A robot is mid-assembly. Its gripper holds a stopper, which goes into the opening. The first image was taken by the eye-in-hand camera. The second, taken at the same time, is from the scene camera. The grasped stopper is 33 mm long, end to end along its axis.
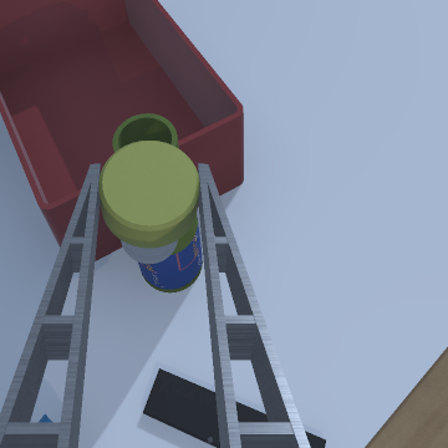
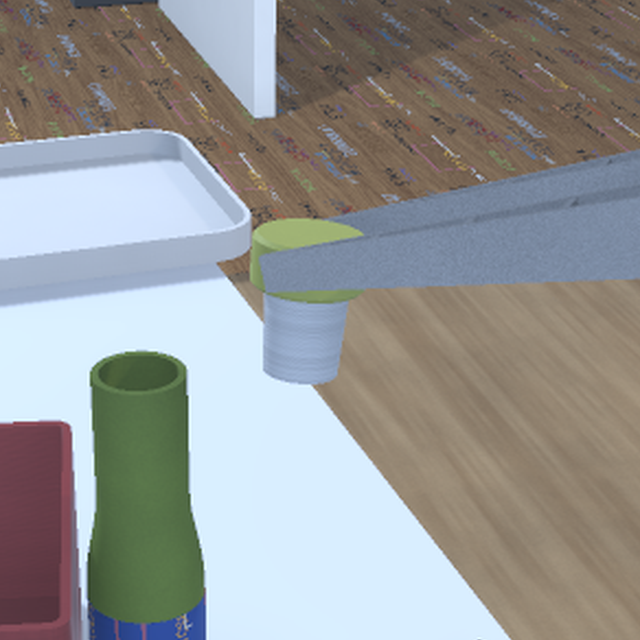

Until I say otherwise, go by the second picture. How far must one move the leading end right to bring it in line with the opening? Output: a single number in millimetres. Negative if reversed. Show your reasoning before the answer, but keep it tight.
Leading end at (299, 370), opening at (138, 372)
Gap along the axis ≈ 6.7 mm
Pushed straight in, it lands at (299, 396)
Its miss has a component of 160.6 px right
Scale that way ≈ 4.28 px/mm
Offset = 160.6 / 4.28 = 37.5 mm
=> -37.5
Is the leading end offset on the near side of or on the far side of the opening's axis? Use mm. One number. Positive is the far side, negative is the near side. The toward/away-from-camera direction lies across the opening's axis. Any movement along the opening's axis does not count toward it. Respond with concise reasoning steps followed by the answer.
The second picture: leading end at (299, 370), opening at (138, 372)
The first picture: leading end at (149, 235), opening at (144, 139)
Let g be the gap along the axis, d the offset away from the second picture's camera, and s the offset to the right in the second picture
s ≈ 37.6 mm
In the second picture it looks -0.8 mm out along the axis: 0.89 g + 0.45 d - 0.02 s = -0.8
In the first picture it looks -4.7 mm across the axis (right is positive): 0.98 d + 0.21 s = -4.7
Solving: g = 6.4 mm, d = -12.9 mm
=> -12.9
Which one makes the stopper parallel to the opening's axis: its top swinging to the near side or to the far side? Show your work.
Leading end at (299, 370)
30 mm back along its center line: (311, 245)
If it were straight, that would be at (301, 249)
The difference has a component of 5.1 px to the far side
At about 1.77 px/mm, that's 5.1 / 1.77 = 2.9 mm
Its top leans asin(2.9 / 30) = 6° that way, so its leading end points to the near side
=> near side
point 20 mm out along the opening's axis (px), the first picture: (137, 104)
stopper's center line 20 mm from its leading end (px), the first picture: (149, 204)
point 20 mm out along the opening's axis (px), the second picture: (136, 295)
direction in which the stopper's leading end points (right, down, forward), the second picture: [-0.07, 0.93, 0.37]
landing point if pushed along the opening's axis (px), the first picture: (151, 245)
